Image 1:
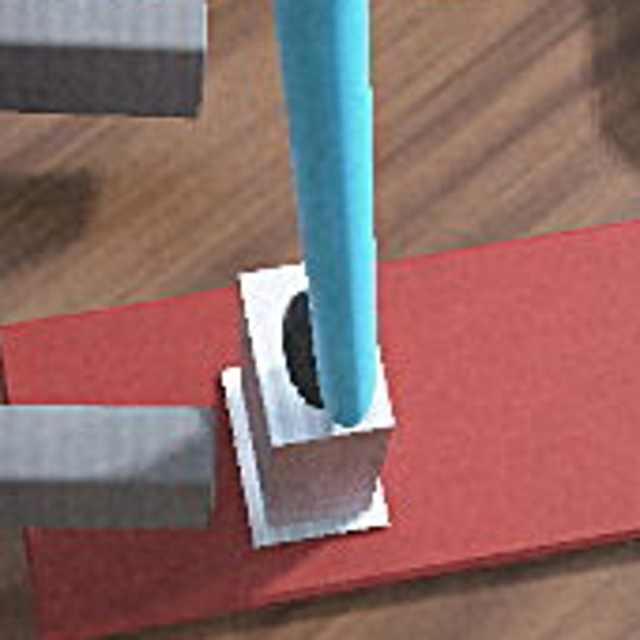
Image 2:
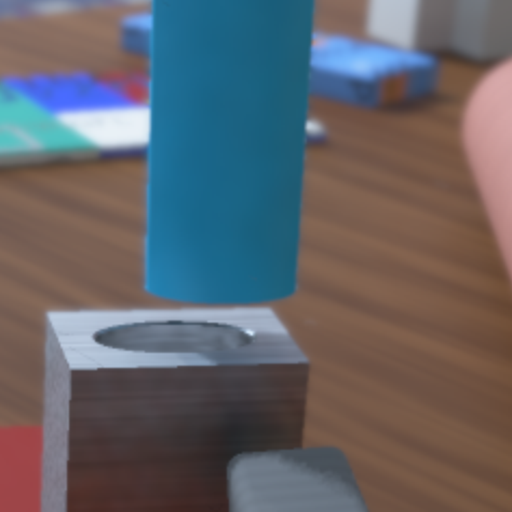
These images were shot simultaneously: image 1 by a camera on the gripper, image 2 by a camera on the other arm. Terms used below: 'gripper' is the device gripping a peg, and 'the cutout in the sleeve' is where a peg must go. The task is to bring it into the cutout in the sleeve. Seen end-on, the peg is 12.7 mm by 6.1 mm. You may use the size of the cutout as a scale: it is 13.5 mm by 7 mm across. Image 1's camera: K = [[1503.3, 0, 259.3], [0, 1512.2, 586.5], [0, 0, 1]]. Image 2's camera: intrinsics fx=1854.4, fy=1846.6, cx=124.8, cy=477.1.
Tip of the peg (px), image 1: [347, 370]
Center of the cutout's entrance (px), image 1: [315, 349]
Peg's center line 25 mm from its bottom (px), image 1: [339, 255]
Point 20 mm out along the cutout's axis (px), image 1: [325, 265]
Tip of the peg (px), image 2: [220, 288]
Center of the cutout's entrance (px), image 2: [175, 336]
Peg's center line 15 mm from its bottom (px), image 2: [228, 117]
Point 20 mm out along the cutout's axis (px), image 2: [189, 99]
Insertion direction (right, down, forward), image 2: [-0.05, 0.90, 0.43]
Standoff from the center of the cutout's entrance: 3.3 mm
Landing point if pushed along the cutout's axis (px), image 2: [218, 325]
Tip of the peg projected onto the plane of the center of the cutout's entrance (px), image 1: [345, 382]
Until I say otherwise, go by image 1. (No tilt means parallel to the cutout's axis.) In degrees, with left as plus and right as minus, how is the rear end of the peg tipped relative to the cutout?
+5.6°
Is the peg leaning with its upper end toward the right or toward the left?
Its upper end is leaning toward the left.
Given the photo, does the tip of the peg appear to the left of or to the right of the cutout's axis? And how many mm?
Right, 3.6 mm
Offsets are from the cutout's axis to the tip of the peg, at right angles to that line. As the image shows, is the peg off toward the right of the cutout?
Yes
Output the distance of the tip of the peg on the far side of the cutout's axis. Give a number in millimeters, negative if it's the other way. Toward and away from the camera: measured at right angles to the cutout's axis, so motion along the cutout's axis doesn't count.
-3.2
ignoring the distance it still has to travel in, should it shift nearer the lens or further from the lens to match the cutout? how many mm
further from the lens, 3.2 mm
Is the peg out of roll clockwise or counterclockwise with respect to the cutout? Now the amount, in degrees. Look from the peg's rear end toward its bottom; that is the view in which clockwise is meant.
Clockwise, 10.7°
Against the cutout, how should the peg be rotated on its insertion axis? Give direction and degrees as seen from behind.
Anticlockwise 10.7°
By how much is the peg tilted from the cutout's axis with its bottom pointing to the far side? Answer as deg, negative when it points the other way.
-1.0
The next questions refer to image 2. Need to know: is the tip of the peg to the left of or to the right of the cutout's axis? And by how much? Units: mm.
Right, 3.5 mm
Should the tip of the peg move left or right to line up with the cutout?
Left
